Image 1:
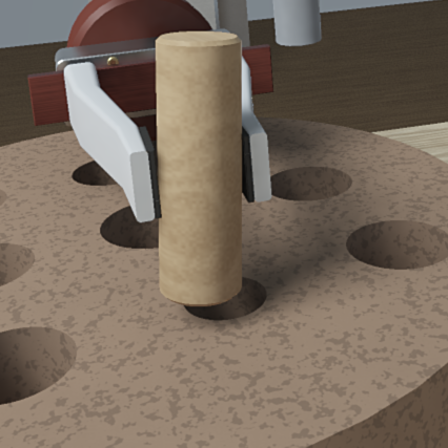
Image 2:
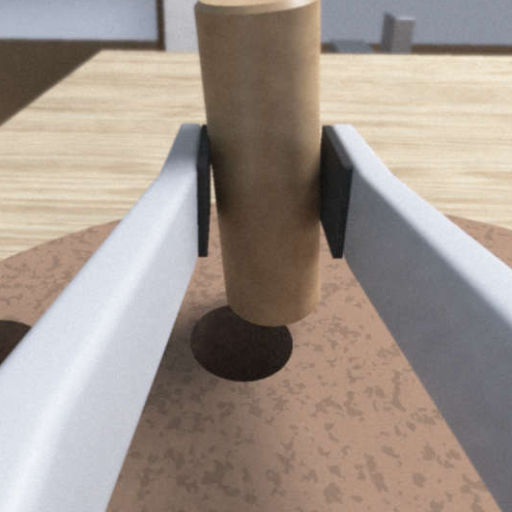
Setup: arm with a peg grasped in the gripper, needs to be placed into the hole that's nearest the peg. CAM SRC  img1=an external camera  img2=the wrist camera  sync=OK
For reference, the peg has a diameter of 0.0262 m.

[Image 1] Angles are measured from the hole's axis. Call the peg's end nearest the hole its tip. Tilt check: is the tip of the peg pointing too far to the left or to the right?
left

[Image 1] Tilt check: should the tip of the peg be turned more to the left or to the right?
right

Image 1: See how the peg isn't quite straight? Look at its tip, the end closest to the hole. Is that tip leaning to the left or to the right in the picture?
Left

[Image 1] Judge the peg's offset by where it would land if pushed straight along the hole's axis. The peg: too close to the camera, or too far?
Too close

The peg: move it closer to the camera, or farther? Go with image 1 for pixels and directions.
Farther

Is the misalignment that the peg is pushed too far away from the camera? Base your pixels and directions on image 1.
No

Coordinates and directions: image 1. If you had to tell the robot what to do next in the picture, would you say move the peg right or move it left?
I'd say move it right.

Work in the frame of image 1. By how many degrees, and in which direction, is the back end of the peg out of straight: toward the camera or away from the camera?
4°, away from the camera

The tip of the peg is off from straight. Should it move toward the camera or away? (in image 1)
away
